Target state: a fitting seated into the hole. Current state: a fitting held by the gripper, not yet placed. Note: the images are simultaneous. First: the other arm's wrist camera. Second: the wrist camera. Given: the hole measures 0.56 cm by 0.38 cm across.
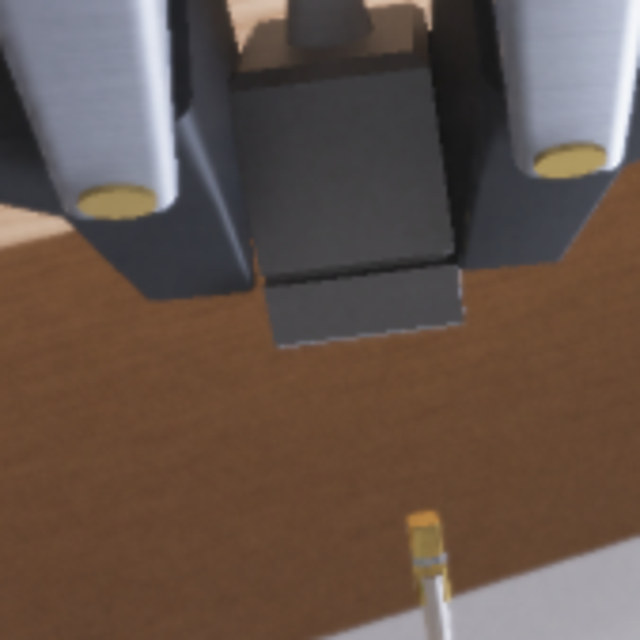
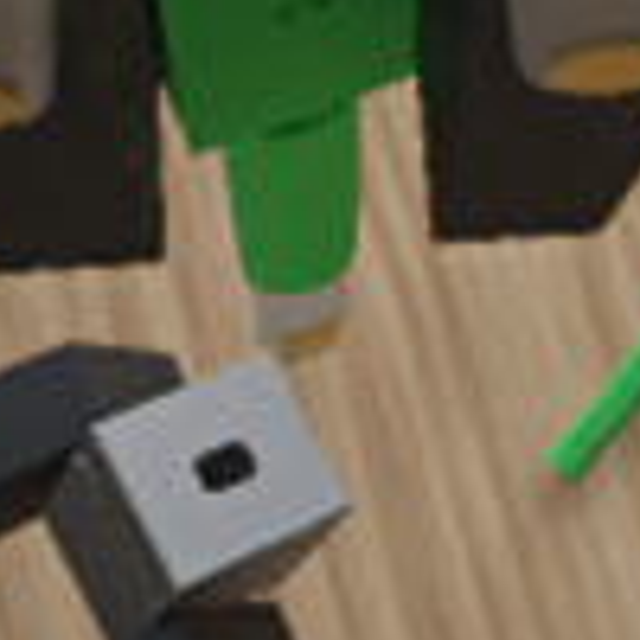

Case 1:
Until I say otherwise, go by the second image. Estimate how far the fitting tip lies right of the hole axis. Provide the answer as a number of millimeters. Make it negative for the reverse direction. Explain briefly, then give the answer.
Tip at (305, 340), hole at (226, 466)
Gap along the axis ≈ 25.4 mm
Pushed straight in, it lands at (219, 455)
Its miss has a component of 7.7 px left
Scale that way ≈ 11.37 px/mm
Offset = 7.7 / 11.37 = 0.7 mm
Answer: -0.7

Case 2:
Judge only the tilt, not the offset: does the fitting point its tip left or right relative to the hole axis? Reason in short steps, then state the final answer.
Tip at (305, 340)
50 mm back along its center line: (290, 120)
If it were straight, that would be at (553, 9)
The difference has a component of 244.7 px left
At about 16.79 px/mm, that's 244.7 / 16.79 = 14.6 mm
Its tail end leans asin(14.6 / 50) = 17° that way, so its tip points right
Answer: Right

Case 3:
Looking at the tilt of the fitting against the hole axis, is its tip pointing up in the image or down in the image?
Up
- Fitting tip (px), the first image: (422, 519)
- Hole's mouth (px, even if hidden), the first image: (372, 291)
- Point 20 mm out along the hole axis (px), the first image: (403, 474)
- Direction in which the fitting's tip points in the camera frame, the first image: [-0.13, -0.99, -0.06]
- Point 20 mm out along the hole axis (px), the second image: (292, 379)
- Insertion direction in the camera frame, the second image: [-0.39, 0.45, 0.80]
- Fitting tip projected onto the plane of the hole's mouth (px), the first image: (385, 289)
